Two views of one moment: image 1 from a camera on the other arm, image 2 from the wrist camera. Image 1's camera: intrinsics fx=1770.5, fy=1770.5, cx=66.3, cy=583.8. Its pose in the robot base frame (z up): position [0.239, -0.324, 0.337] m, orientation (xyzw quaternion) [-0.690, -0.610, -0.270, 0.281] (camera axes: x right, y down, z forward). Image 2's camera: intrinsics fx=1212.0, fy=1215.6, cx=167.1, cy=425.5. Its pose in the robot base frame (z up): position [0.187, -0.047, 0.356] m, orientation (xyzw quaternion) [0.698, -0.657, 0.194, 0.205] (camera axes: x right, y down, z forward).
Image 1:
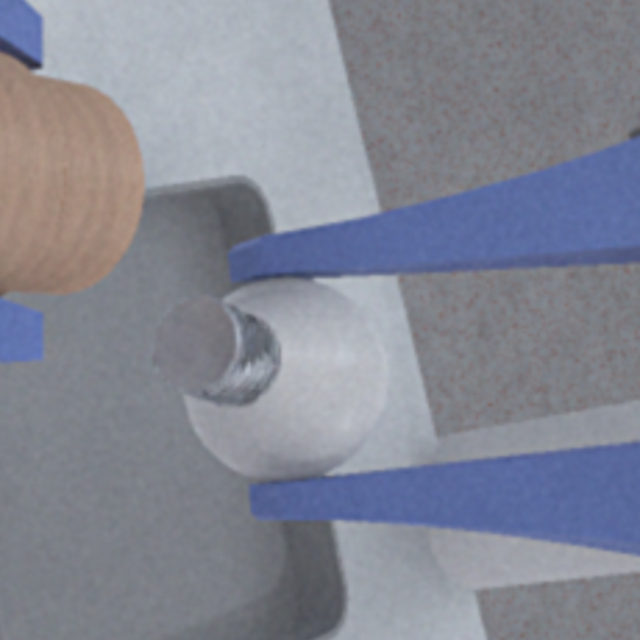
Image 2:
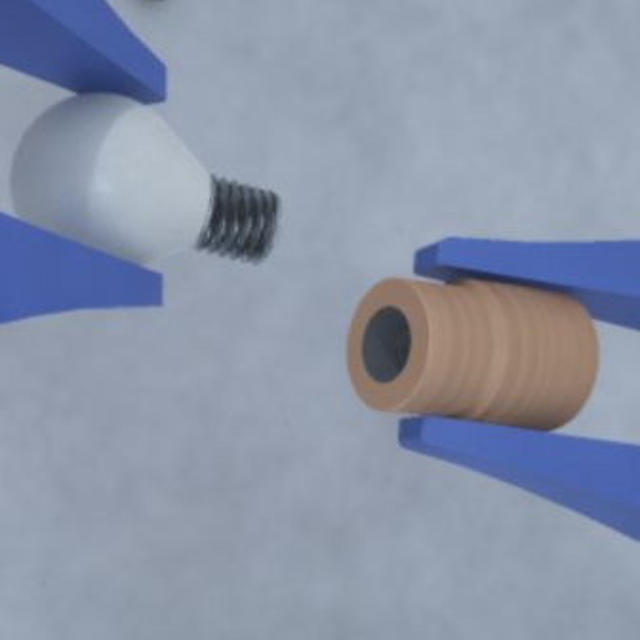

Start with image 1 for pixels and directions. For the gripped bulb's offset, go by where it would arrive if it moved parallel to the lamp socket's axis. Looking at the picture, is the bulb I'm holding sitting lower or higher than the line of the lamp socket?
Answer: lower

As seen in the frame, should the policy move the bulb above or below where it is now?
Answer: Above

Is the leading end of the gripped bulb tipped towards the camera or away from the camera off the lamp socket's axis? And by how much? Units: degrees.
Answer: 8 degrees towards

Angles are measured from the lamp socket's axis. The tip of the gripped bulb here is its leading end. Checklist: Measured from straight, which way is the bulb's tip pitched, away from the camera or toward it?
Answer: The tip is pitched 8° toward the camera.

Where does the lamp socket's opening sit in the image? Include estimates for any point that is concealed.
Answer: (63, 189)

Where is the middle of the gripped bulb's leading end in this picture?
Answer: (194, 344)

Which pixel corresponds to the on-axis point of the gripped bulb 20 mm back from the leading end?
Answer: (261, 371)

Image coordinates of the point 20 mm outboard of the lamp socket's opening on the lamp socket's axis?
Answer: (173, 203)

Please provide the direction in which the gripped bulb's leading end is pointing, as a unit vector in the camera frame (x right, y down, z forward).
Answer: [-0.49, -0.06, -0.87]

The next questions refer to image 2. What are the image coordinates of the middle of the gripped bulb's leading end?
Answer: (266, 229)

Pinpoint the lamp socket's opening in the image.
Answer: (385, 344)

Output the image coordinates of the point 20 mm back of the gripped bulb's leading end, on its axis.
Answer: (146, 197)

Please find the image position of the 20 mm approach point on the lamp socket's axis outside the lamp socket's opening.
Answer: (284, 333)

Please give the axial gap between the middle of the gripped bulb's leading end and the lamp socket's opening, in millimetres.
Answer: 23

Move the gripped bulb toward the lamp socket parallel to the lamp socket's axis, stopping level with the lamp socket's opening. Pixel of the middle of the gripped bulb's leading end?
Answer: (385, 248)

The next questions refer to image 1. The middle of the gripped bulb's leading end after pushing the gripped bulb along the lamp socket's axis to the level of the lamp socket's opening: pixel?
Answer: (68, 341)

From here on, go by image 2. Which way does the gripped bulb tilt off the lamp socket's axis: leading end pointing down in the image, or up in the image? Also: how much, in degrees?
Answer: 6 degrees down
